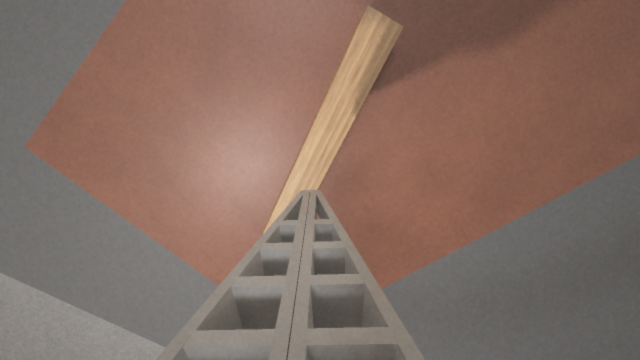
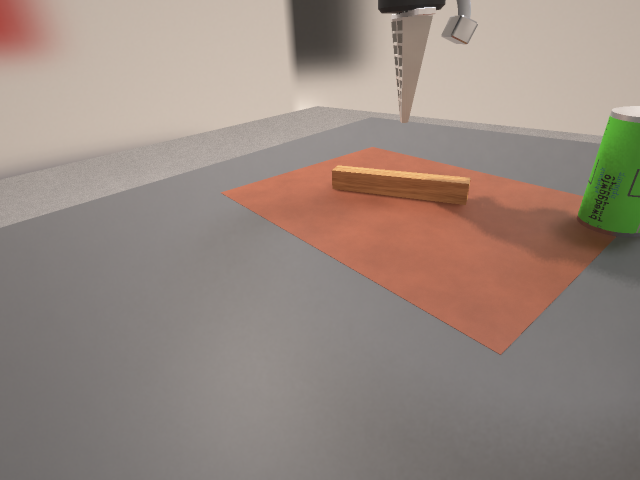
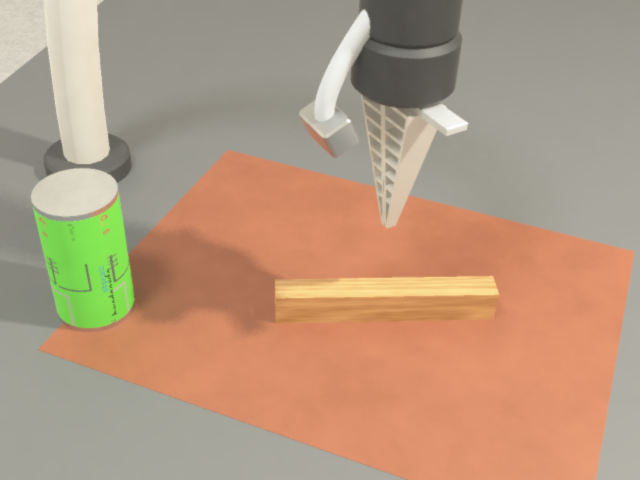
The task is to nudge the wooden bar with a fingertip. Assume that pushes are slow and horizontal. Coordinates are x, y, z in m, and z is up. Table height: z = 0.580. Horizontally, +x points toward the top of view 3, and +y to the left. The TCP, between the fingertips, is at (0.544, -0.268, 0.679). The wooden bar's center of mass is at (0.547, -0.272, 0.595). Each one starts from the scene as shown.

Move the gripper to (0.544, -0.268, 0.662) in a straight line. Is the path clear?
Yes

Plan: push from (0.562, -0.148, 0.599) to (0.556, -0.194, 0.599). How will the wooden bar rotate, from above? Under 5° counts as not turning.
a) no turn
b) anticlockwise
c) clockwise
a

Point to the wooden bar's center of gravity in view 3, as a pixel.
(385, 299)

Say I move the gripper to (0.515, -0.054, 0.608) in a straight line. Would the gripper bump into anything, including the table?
Yes.

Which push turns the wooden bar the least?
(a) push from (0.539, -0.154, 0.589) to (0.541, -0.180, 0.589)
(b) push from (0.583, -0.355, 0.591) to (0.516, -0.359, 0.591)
(a)

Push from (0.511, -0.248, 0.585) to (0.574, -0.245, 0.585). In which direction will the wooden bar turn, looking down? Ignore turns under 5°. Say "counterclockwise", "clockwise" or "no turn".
clockwise

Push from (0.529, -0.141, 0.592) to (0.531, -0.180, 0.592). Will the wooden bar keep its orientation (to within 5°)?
Yes

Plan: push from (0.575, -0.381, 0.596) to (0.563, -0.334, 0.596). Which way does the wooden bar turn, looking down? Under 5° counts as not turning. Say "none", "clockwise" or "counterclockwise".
none

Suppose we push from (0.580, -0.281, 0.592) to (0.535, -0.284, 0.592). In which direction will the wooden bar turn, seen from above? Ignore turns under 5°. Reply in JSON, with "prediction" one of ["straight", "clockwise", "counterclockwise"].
{"prediction": "clockwise"}

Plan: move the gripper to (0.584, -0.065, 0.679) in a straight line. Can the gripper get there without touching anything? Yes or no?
Yes

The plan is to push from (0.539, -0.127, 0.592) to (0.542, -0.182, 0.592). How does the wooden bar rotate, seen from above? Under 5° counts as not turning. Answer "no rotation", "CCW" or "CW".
no rotation
